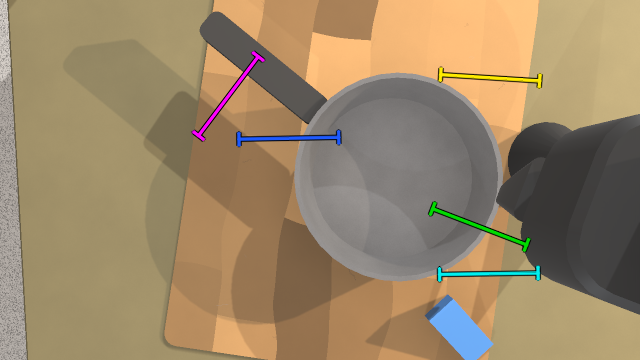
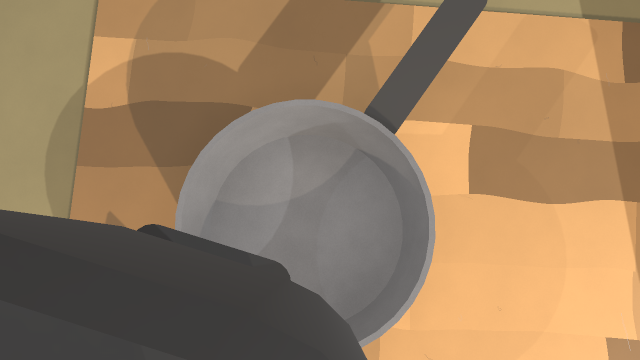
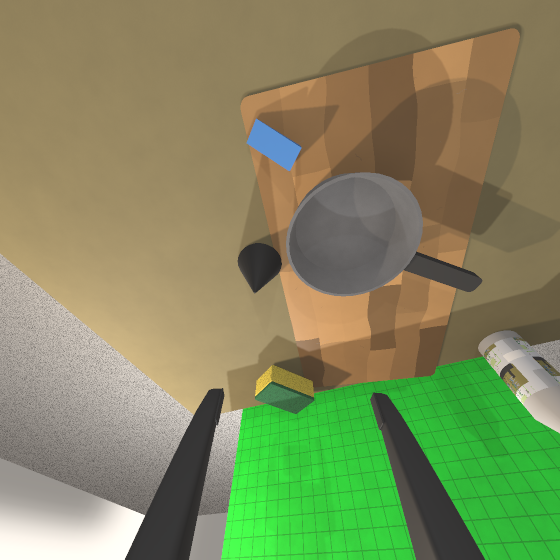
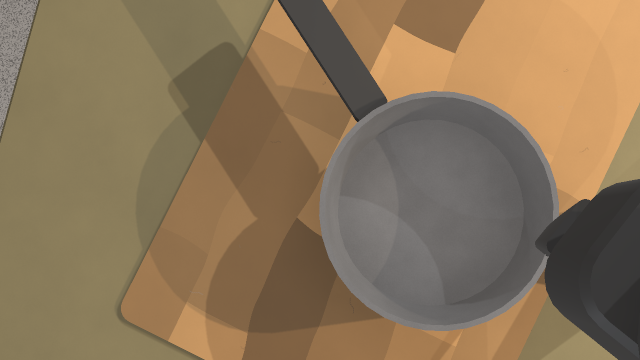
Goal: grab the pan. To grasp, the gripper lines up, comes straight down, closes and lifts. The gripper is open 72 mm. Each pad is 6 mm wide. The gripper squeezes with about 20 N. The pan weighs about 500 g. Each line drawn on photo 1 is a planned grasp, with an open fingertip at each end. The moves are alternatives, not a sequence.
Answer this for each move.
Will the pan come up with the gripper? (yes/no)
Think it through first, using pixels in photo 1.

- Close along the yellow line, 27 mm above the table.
Open fingertips: [440, 74] and [539, 80]
Way in: clear.
Between the pads: nothing. They close 7 mm to the side of it.
Answer: no

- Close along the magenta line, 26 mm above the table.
Open fingertips: [198, 135] and [258, 56]
Way in: a finger hits the pan at [252, 49].
Answer: no
